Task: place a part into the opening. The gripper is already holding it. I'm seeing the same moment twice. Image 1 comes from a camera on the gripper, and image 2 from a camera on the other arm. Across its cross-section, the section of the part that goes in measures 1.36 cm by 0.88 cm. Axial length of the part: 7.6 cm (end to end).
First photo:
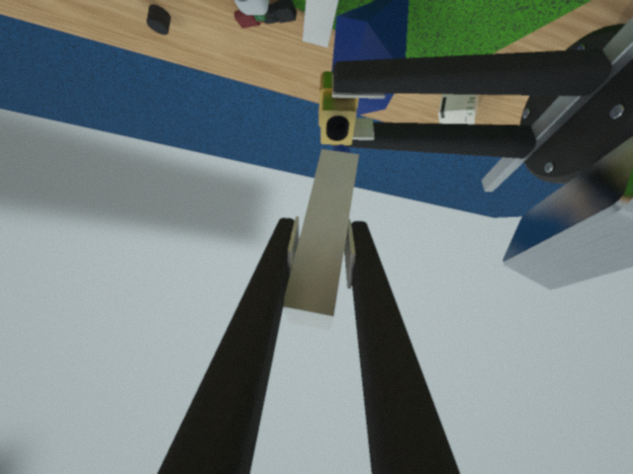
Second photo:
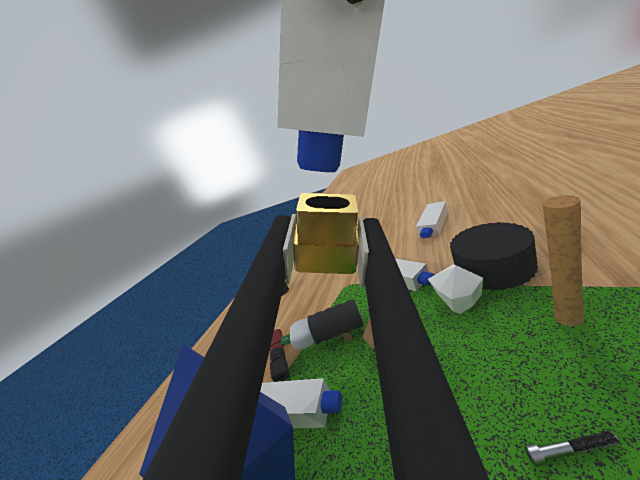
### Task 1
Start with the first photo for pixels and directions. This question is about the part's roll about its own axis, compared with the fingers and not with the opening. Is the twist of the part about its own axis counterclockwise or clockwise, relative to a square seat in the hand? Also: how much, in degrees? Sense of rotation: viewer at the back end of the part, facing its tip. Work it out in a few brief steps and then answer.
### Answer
Across its tip, its midline runs from x=333, y=153 to x=349, y=155
Square in the fingers, that would run from x=333, y=153 to x=349, y=155
So it's rolled about 0°
Answer: 0°

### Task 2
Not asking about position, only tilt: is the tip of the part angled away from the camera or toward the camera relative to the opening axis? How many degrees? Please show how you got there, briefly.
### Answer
If it were straight, the part would be seen about 48° from end-on
It's seen about 44° from end-on
Its back end leans 48 - 44 = 4° toward the camera, so its tip points away from the camera
Answer: 4° away

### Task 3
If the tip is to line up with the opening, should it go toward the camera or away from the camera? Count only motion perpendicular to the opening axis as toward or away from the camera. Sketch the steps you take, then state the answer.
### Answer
The first photo: tip at x=341, y=154, opening at x=337, y=129
The second photo: tip at x=317, y=169, opening at x=327, y=202
Let g be the gap along the axis, d the offset away from the first photo's camera, and s the offset to the right in the first photo
s ≈ 2.1 mm
In the first photo it looks 10.8 mm out along the axis: 0.69 g + 0.73 d - 0.01 s = 10.8
In the second photo it looks -3.4 mm across the axis (right is positive): -1.0 d + 0.06 s = -3.4
Solving: g = 12.0 mm, d = 3.5 mm
Answer: Toward

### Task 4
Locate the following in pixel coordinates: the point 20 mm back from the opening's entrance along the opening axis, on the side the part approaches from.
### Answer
x=336, y=162

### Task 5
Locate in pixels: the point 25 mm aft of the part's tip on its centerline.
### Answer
x=333, y=196

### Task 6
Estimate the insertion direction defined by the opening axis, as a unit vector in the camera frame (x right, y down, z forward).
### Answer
[0.05, -0.91, 0.41]

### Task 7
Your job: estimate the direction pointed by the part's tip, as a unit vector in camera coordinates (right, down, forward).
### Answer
[0.19, -0.86, 0.47]

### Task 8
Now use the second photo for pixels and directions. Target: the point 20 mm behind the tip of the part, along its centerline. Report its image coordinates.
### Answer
x=324, y=98

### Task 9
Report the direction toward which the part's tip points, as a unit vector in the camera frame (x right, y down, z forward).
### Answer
[-0.10, 0.91, 0.41]

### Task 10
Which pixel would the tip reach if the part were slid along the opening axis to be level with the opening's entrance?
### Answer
x=317, y=204

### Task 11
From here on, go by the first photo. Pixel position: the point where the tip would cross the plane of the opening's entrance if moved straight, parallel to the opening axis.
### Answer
x=341, y=134

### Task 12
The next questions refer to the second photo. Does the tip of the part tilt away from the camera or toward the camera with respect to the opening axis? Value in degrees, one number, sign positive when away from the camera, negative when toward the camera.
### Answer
-8

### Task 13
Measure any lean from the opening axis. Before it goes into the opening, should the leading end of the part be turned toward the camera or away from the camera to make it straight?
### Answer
away
